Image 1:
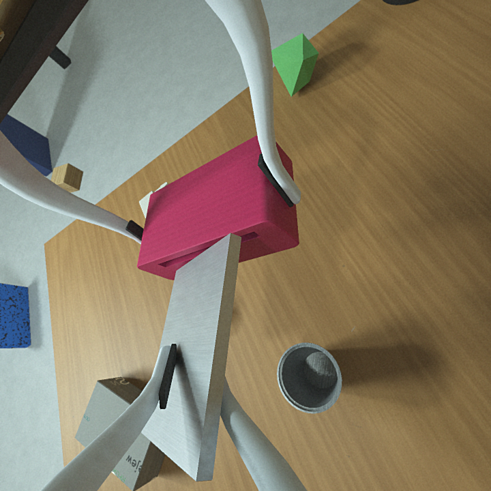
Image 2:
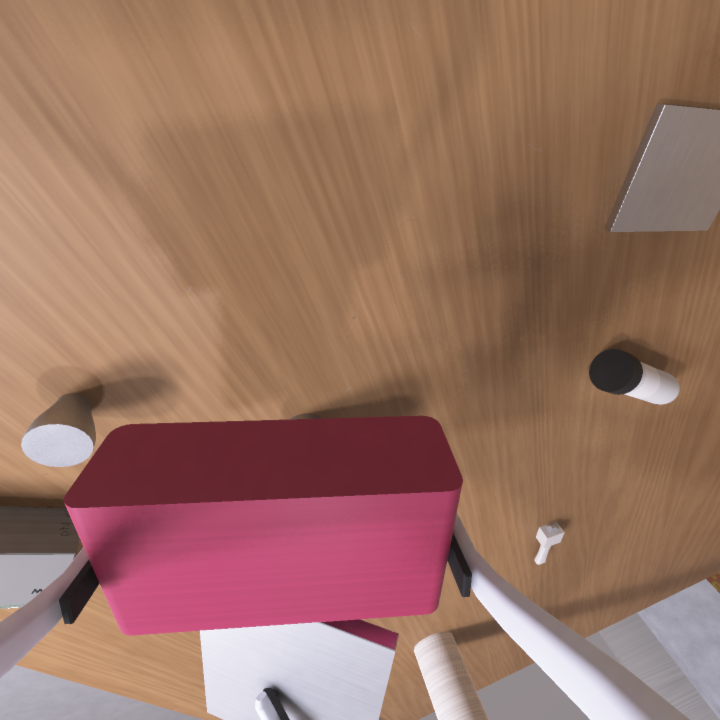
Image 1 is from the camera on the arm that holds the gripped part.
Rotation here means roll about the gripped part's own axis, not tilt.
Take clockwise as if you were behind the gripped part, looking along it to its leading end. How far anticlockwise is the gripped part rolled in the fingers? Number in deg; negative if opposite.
-28
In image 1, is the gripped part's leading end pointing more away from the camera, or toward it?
away
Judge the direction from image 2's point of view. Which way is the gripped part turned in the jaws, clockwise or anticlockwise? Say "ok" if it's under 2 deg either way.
anticlockwise
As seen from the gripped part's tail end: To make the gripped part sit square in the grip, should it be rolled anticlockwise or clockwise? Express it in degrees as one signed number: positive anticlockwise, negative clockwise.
28
